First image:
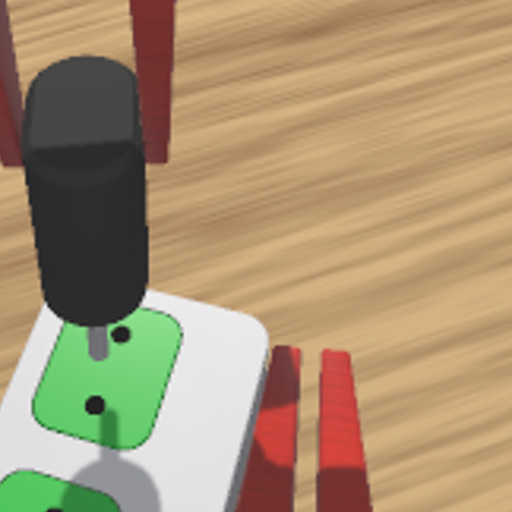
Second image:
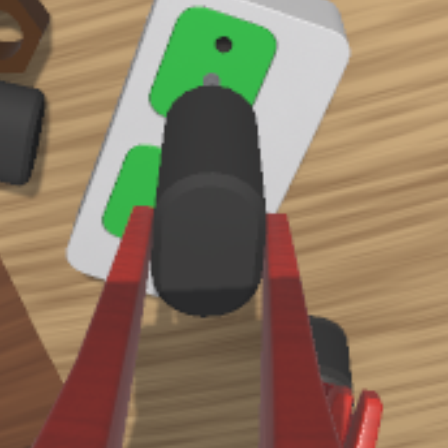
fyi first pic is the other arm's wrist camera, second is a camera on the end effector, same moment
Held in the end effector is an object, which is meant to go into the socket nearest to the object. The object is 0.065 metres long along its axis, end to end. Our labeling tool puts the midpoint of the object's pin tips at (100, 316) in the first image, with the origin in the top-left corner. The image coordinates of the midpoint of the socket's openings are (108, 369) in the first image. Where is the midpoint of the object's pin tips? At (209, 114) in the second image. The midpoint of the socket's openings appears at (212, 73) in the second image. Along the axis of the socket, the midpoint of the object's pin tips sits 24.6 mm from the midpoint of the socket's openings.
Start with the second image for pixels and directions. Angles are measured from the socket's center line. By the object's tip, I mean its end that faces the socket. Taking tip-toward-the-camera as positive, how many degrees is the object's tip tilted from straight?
-4.6 degrees
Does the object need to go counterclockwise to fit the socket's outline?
No
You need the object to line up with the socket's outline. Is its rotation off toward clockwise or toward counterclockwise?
It's off toward counterclockwise.
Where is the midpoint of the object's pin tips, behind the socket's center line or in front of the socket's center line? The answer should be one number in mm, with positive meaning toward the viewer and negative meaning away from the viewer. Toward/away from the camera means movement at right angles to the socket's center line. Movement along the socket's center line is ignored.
0
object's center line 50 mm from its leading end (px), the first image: (87, 166)
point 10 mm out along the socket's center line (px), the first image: (105, 349)
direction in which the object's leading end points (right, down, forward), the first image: [0.03, 0.72, 0.69]
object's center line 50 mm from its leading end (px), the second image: (208, 213)
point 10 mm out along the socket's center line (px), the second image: (210, 89)
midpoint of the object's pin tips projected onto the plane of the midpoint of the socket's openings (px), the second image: (212, 72)
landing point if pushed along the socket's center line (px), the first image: (109, 368)
